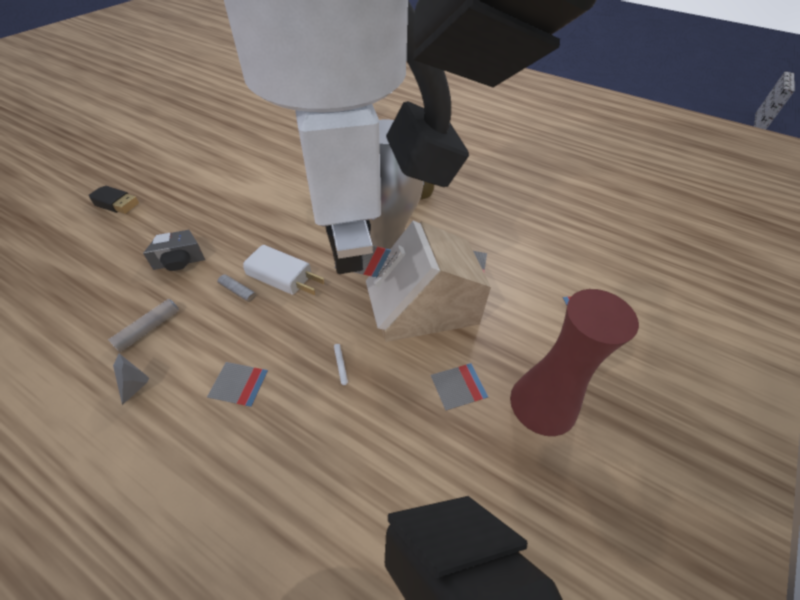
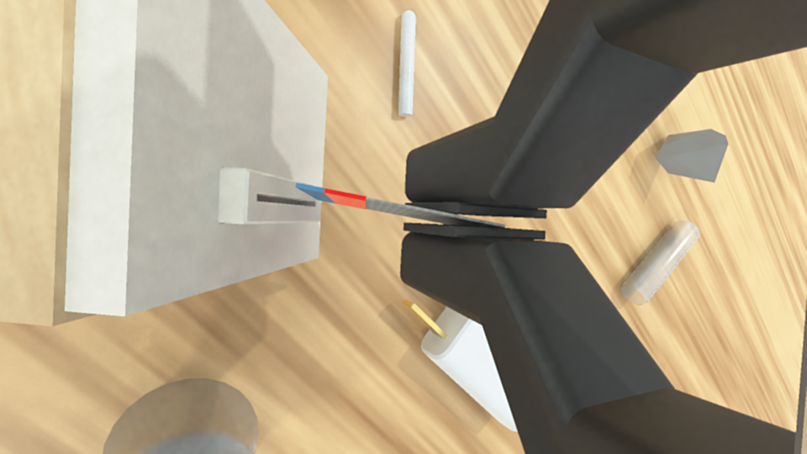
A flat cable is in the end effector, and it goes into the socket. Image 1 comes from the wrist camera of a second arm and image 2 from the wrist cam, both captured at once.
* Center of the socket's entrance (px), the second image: (292, 201)
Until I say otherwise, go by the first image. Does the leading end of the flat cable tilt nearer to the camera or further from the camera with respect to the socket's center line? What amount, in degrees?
Nearer, 13 degrees
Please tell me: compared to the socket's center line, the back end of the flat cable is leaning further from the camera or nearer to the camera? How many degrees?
Further, 13 degrees
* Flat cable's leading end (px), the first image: (383, 264)
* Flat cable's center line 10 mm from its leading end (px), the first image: (369, 261)
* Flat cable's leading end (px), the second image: (309, 193)
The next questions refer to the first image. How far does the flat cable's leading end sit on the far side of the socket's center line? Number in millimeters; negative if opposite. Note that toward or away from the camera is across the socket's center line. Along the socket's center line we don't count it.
-2
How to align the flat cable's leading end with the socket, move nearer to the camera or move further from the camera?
Further
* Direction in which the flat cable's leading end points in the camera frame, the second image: [-0.98, -0.19, -0.09]
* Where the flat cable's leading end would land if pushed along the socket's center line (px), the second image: (289, 192)
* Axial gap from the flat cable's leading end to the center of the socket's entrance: 4 mm
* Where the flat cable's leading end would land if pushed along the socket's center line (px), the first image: (387, 265)
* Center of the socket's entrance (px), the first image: (385, 265)
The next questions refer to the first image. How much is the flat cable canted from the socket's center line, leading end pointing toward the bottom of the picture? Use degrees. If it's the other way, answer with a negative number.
-4
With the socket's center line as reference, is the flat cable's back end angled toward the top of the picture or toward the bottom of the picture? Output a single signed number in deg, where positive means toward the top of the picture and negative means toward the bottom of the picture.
-4
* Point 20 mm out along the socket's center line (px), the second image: (404, 207)
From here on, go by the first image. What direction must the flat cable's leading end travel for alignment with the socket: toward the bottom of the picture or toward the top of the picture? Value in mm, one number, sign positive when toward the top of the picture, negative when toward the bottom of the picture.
0
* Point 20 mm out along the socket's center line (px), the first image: (361, 258)
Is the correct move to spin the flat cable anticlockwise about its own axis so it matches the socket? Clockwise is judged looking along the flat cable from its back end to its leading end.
Yes
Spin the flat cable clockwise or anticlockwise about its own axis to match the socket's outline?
Anticlockwise
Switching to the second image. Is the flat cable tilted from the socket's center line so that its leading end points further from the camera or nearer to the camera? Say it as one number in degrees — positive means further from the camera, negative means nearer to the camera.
-11
